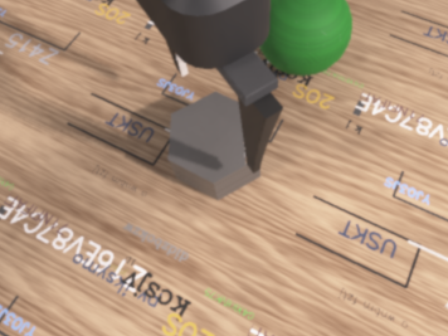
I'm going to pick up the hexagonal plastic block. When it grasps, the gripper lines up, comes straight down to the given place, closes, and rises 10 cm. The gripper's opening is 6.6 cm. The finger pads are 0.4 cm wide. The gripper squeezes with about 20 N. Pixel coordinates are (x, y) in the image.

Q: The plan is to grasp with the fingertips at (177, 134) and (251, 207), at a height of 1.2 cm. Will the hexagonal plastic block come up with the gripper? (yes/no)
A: no
